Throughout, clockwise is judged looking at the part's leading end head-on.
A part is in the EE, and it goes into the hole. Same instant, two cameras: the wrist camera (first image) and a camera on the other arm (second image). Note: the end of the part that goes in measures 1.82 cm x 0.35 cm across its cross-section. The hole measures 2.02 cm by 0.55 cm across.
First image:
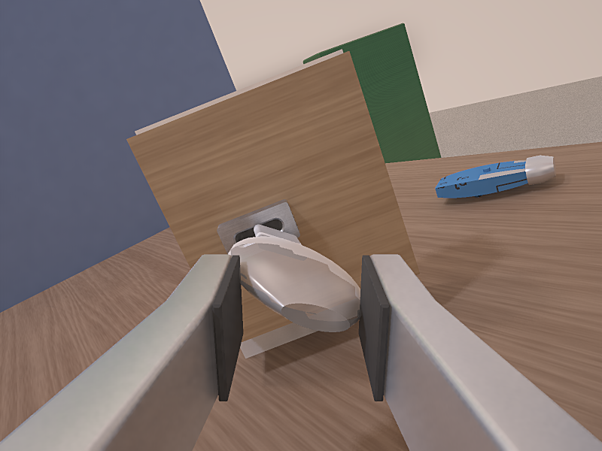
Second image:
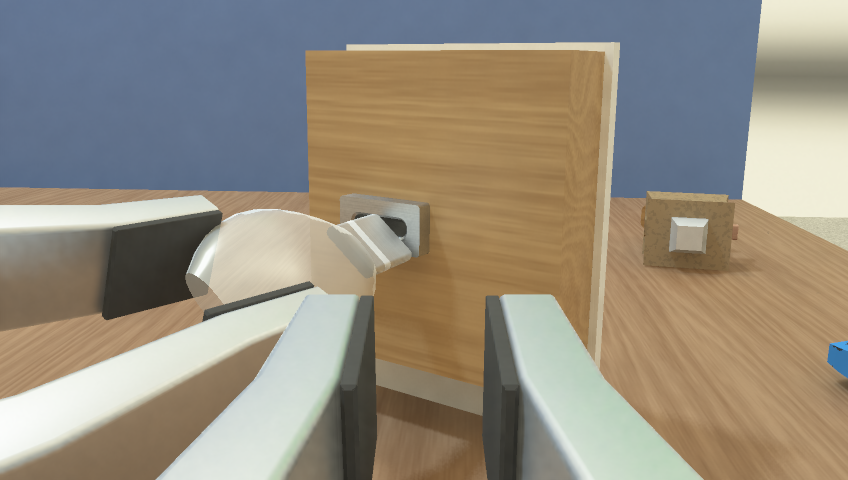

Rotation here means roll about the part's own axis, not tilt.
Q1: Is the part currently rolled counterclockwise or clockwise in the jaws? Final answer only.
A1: counterclockwise

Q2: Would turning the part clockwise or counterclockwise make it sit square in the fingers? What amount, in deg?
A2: clockwise, 20°
